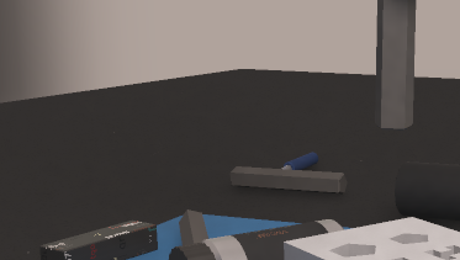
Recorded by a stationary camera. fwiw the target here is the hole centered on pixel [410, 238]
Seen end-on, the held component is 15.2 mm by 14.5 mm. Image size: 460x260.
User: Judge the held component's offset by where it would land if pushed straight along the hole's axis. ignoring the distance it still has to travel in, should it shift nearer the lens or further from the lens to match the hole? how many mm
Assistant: nearer the lens, 8.2 mm
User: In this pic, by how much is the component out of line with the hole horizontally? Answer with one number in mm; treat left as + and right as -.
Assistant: +5.5 mm
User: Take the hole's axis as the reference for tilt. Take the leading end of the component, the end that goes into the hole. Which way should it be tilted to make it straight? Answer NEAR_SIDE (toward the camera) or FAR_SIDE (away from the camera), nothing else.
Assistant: NEAR_SIDE
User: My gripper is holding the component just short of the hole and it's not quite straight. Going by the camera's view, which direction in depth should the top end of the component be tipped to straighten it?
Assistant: Away from the camera
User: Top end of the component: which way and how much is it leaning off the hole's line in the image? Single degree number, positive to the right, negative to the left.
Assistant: 3°
